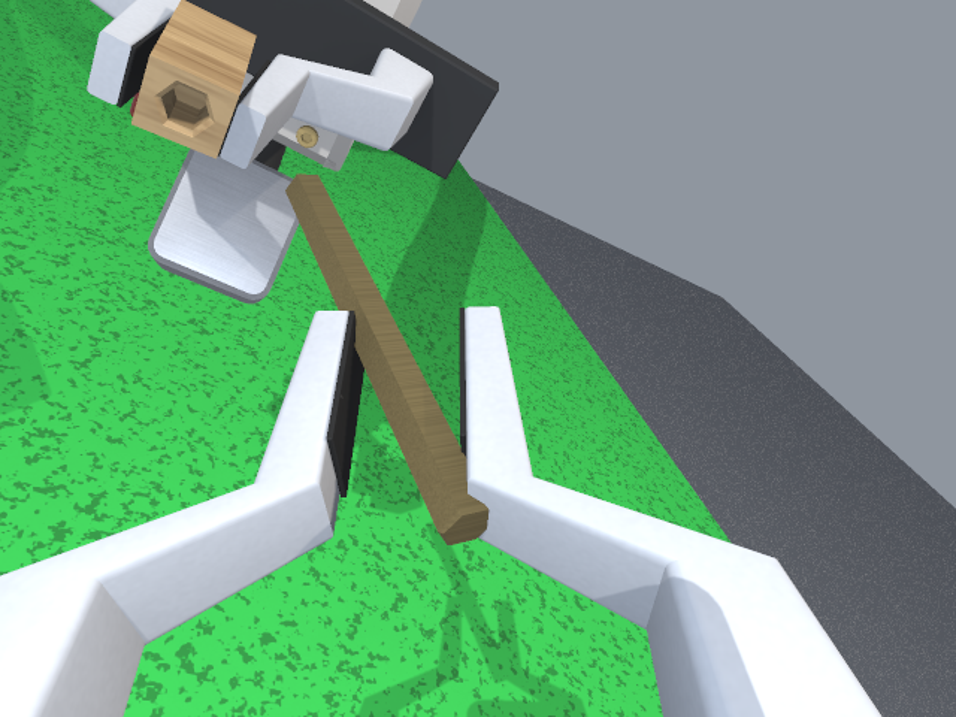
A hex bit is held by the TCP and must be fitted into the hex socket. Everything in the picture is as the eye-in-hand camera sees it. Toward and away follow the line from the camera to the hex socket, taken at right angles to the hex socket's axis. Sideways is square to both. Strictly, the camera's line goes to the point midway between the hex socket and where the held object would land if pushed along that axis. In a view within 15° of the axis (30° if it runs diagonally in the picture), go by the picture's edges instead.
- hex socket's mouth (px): (184, 109)
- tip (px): (305, 189)
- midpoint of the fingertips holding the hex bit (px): (410, 339)
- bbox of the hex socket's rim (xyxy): [160, 87, 208, 131]
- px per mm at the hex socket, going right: 8.0
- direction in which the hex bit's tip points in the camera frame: [-0.40, -0.66, 0.63]
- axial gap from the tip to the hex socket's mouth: 0.16 cm
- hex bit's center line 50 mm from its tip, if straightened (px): (280, 441)
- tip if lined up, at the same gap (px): (183, 114)
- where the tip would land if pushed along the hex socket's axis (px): (305, 184)
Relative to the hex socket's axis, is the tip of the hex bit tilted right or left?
left
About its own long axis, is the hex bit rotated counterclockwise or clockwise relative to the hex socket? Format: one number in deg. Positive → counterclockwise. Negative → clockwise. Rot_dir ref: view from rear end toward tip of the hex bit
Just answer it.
16
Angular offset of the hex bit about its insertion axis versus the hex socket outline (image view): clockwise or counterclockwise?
counterclockwise
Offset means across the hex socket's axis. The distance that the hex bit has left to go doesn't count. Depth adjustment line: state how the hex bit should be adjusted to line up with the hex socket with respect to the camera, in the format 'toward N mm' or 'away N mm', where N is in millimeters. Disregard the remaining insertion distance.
toward 5.7 mm
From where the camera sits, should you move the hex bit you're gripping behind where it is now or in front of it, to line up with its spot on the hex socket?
In front
